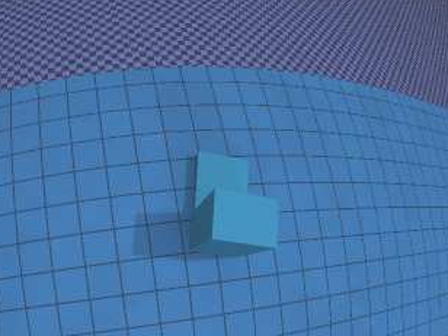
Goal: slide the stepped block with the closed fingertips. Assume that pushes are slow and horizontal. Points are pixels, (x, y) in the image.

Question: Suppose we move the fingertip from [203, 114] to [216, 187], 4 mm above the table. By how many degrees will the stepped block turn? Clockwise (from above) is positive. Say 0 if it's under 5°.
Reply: 0
